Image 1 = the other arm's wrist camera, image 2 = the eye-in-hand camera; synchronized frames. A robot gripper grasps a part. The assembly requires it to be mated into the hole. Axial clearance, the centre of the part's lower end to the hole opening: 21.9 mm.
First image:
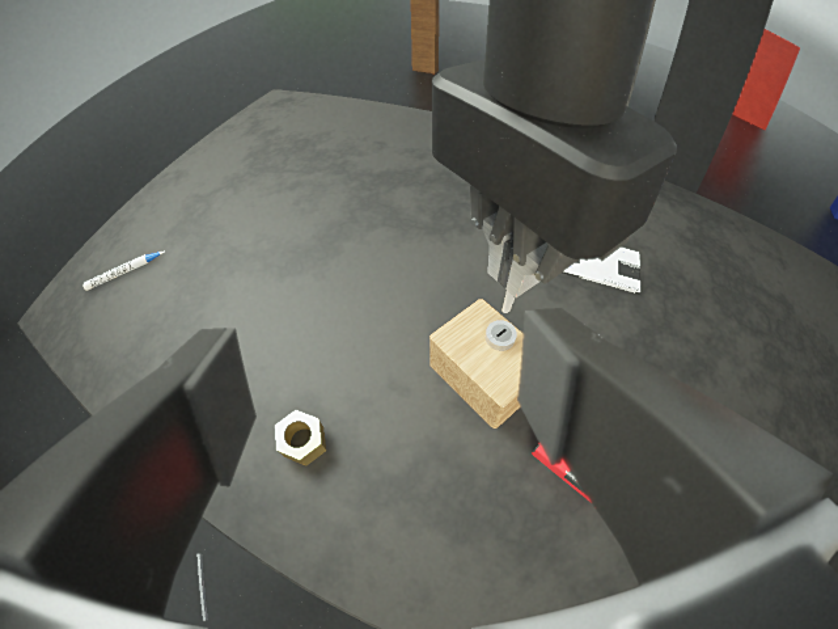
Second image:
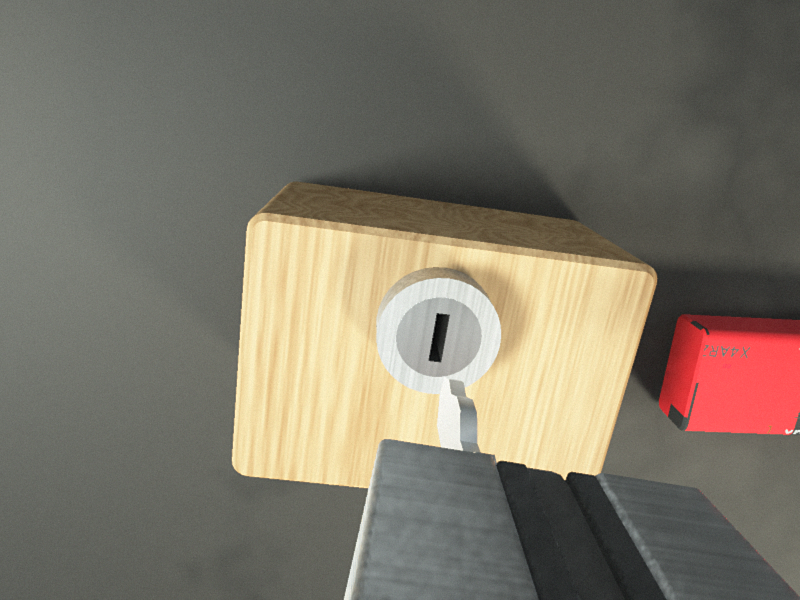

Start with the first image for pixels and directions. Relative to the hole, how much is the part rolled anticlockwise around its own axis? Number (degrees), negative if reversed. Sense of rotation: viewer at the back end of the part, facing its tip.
-3
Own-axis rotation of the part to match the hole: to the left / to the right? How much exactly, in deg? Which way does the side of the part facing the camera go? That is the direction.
3° right
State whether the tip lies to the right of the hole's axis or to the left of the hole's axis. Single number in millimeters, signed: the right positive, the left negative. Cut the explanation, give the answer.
0
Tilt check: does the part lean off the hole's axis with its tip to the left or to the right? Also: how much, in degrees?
0°
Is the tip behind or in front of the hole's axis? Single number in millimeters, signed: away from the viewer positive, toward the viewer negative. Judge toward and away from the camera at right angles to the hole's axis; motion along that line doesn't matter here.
2
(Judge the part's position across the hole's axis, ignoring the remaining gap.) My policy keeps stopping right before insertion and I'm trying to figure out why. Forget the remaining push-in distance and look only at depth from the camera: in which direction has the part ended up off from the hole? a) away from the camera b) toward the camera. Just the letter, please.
a
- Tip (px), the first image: (507, 311)
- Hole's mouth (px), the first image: (501, 332)
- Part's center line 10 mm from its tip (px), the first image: (509, 301)
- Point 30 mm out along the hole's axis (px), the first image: (508, 306)
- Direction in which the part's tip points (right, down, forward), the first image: [0.00, 0.58, 0.81]
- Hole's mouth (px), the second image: (438, 338)
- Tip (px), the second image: (449, 386)
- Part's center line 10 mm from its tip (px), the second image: (458, 426)
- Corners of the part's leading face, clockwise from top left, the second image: (444, 377), (458, 379), (454, 396), (439, 394)
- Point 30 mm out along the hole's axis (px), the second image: (463, 433)
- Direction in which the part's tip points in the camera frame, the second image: [-0.04, -0.32, 0.95]
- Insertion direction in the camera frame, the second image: [-0.04, -0.32, 0.95]
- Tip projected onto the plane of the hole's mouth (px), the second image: (434, 326)
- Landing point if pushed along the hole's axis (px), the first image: (502, 330)
